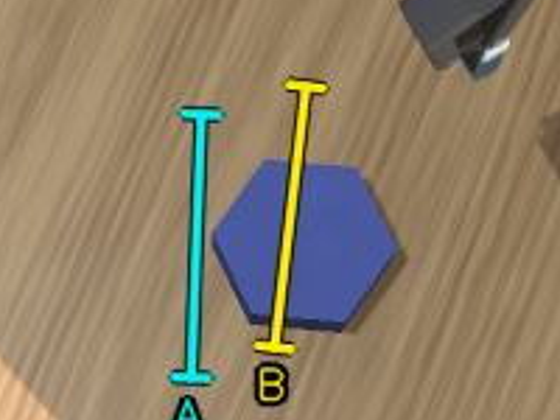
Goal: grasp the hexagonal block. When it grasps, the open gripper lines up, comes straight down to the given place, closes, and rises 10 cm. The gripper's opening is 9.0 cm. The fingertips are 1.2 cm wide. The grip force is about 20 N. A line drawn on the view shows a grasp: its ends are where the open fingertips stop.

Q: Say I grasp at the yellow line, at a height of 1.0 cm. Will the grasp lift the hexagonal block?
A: Yes.
